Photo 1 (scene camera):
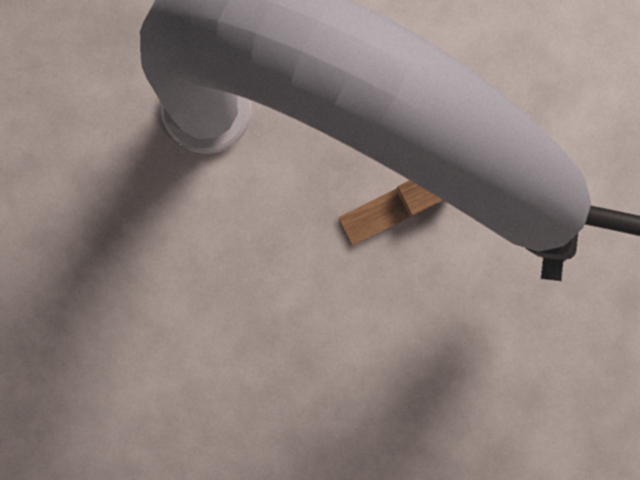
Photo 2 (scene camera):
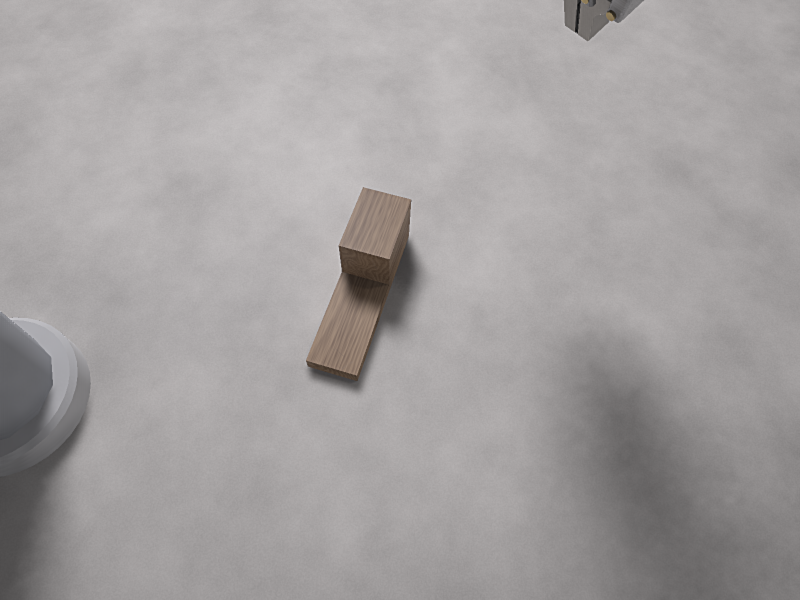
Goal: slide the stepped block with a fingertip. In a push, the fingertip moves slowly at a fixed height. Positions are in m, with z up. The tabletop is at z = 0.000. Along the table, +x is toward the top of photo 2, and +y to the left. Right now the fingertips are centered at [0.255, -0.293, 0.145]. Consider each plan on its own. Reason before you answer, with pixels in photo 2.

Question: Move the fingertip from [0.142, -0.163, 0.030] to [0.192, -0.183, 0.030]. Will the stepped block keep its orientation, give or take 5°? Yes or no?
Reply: Center of mass: [369, 261]
Path: [331, 324] to [368, 252]
The line of the push goes through the center of mass.
That leaves almost no lever to turn it.
Answer: Yes

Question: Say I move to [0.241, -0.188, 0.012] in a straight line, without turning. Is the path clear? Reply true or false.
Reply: Path of the gripper's tip: [586, 23] to [377, 205]
Height above the table: 0.145 m to 0.012 m
After 0.149 m, a finger hits the stepped block at [392, 194].
Answer: false

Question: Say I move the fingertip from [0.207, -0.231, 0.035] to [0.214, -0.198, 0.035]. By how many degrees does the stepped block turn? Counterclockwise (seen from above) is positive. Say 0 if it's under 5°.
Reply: Center of mass: [369, 261]
Path: [446, 227] to [392, 218]
Looking along the push, its line passes 0.023 m right of the center of mass.
Pushing on the right turns it counterclockwise.
Answer: 18
